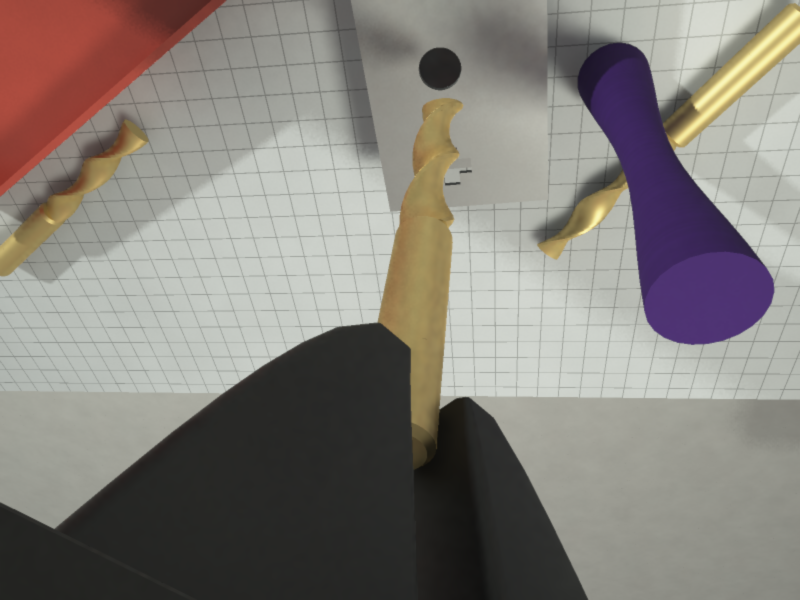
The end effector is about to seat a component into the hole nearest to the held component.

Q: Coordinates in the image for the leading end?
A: (442, 107)

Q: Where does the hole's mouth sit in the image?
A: (439, 69)

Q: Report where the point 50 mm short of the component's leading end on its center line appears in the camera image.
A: (428, 205)

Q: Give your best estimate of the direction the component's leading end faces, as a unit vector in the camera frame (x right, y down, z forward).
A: [0.11, -0.64, 0.76]

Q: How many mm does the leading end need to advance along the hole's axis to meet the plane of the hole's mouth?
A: 24.9 mm

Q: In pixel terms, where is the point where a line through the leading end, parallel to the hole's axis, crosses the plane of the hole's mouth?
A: (447, 73)

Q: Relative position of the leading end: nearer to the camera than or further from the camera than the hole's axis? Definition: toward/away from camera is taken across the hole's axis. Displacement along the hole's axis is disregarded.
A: further

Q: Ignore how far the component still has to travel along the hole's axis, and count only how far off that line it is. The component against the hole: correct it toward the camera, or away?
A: toward the camera

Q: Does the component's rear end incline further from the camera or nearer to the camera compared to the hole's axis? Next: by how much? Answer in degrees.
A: further, 1°

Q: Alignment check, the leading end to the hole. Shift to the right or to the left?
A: left

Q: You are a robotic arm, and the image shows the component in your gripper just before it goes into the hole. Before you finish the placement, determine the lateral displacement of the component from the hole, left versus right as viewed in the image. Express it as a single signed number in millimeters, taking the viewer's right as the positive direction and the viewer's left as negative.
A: +2.3 mm

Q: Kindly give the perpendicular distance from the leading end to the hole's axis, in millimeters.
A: 2.5 mm

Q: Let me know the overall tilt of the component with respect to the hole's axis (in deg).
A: 1°
